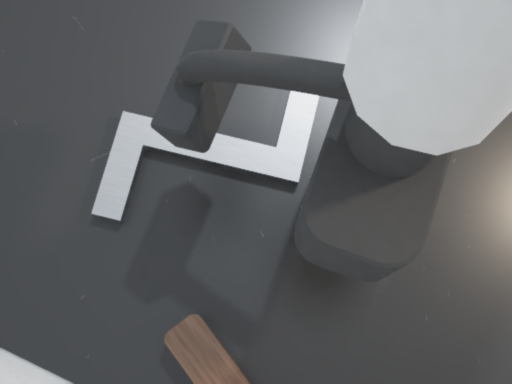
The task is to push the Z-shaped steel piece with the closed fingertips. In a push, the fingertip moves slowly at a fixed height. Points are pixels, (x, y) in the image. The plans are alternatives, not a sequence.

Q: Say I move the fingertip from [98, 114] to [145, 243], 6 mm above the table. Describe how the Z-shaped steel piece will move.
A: It slides, and turns counterclockwise by about 30° (seen from above).

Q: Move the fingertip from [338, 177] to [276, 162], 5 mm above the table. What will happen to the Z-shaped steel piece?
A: It slides along with almost no turn.

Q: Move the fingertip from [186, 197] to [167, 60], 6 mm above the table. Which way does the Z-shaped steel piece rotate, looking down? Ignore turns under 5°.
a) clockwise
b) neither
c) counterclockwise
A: a

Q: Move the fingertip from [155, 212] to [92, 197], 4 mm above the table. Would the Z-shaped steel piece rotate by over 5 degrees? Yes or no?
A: Yes

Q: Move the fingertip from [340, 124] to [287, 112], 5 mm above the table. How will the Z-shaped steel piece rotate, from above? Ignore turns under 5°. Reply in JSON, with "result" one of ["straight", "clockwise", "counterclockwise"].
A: {"result": "counterclockwise"}

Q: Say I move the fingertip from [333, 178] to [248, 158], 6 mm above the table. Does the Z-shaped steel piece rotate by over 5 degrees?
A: No.

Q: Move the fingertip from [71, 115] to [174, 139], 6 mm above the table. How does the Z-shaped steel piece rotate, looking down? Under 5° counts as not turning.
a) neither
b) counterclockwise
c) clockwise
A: a

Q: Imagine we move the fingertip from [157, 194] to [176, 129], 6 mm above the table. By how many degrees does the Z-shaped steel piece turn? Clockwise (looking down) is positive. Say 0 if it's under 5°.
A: 15

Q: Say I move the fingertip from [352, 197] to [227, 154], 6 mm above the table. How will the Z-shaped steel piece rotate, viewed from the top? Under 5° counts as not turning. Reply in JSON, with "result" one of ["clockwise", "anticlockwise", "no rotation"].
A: {"result": "no rotation"}

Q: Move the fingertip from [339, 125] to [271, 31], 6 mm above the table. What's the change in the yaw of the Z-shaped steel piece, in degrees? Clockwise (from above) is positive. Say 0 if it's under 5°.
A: -26

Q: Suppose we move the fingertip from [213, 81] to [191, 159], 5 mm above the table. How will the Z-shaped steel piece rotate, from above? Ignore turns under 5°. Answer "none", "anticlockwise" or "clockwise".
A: anticlockwise

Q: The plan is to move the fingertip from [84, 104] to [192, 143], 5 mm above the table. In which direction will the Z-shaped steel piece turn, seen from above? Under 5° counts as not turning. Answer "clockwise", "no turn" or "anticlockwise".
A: no turn

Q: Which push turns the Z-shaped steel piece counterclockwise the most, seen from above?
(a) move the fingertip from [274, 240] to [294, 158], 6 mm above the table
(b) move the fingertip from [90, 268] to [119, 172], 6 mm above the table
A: (a)
